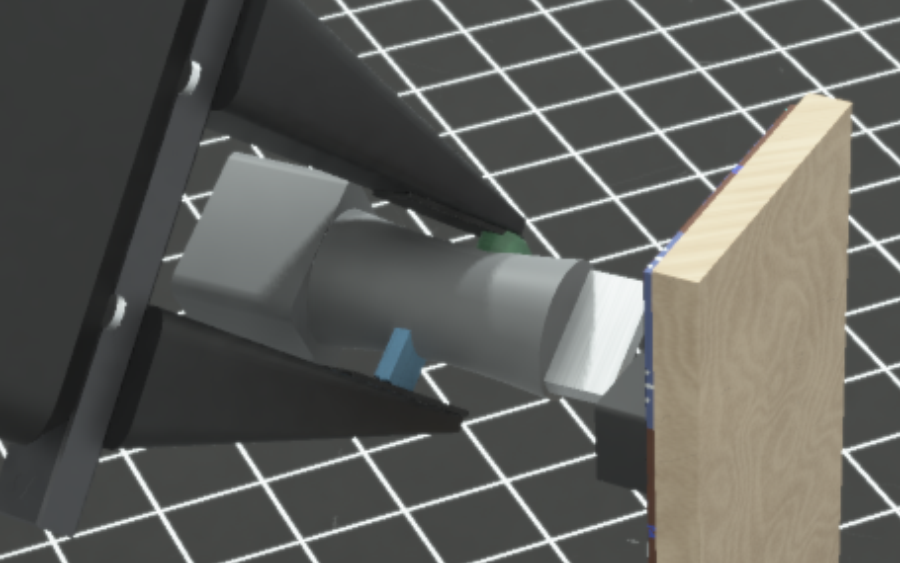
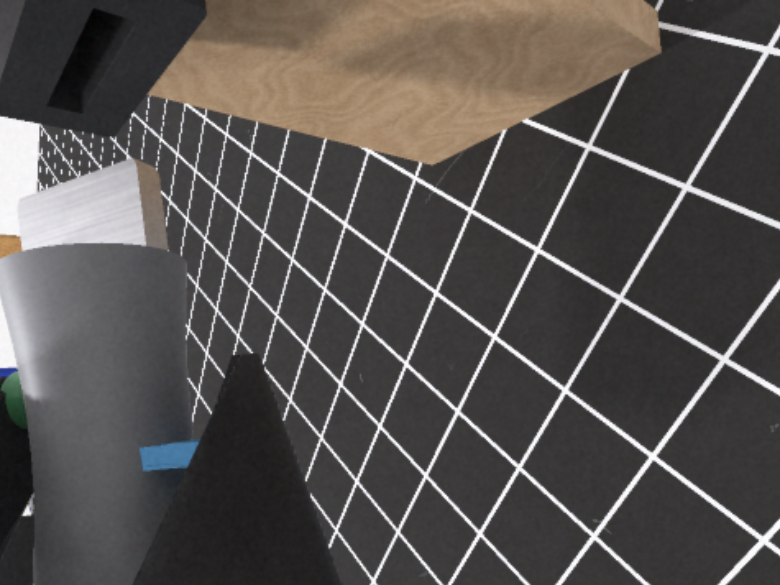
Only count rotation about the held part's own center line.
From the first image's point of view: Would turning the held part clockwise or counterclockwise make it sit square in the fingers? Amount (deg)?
Counterclockwise, 19 degrees
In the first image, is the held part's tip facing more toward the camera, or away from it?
Toward
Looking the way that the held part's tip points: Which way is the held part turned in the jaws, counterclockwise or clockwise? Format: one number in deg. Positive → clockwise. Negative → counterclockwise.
-19
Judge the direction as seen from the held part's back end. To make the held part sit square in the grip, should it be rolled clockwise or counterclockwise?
Clockwise
